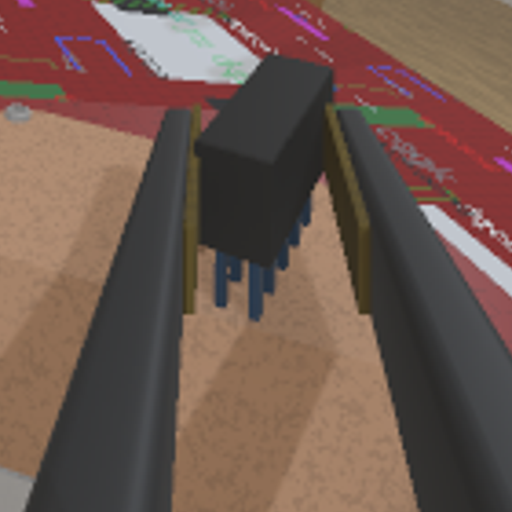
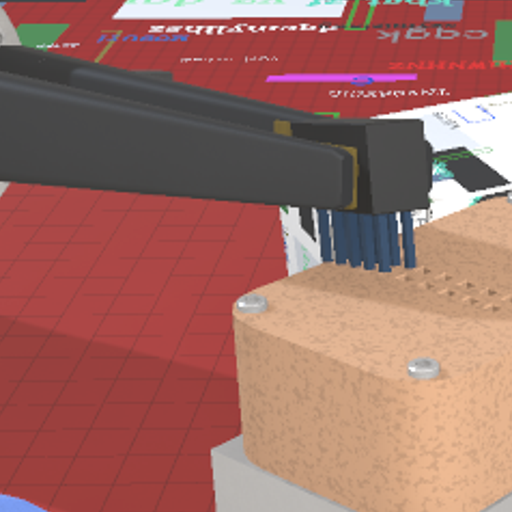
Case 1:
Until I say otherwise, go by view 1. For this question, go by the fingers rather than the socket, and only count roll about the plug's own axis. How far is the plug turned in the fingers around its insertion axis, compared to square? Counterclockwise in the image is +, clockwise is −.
-25°
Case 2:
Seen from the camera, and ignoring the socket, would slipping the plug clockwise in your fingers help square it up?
No
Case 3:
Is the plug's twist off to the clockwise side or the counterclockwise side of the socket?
clockwise
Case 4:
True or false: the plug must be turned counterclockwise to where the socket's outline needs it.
True
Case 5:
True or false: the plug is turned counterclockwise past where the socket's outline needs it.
False
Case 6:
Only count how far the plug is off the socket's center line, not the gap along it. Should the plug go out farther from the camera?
Yes
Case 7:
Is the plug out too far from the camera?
No
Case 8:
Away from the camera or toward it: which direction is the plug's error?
Toward the camera.
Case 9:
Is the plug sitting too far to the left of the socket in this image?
No
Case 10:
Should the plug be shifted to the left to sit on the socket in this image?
Yes
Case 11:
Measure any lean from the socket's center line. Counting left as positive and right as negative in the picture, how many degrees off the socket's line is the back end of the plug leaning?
8°
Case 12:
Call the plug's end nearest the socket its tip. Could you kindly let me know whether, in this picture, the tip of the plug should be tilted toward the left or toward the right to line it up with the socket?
The tip should be tilted toward the left.
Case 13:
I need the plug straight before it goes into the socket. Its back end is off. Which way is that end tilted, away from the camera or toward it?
Toward the camera.
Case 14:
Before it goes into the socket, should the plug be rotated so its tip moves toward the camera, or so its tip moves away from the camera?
It should be rotated so its tip moves toward the camera.
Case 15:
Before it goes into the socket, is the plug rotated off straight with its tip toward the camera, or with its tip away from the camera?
It's rotated with its tip away from the camera.
